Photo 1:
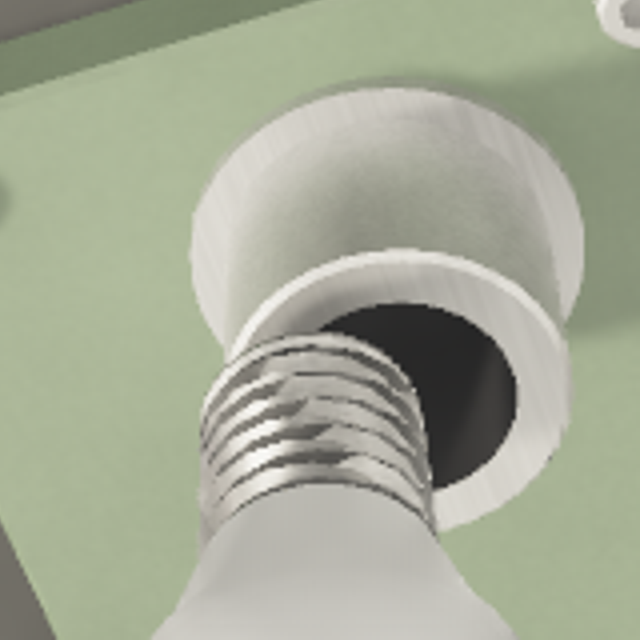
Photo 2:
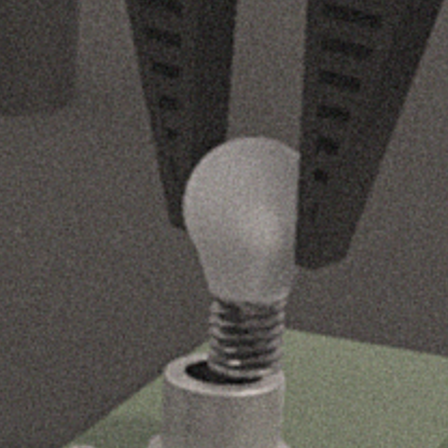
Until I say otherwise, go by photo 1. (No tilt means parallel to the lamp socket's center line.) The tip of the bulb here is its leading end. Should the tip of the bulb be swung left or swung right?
It should be swung right.

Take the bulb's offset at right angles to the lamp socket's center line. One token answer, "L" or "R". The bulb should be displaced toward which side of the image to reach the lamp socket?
R

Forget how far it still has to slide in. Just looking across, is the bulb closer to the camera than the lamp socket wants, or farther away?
closer

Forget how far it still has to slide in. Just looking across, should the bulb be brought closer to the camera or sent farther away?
farther away

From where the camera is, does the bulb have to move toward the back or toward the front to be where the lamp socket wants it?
back

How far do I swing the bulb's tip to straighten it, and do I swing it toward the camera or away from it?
1.6°, away from the camera

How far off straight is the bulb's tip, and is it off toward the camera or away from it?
1.6°, toward the camera

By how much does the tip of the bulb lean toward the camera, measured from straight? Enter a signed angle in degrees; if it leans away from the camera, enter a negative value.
1.6°
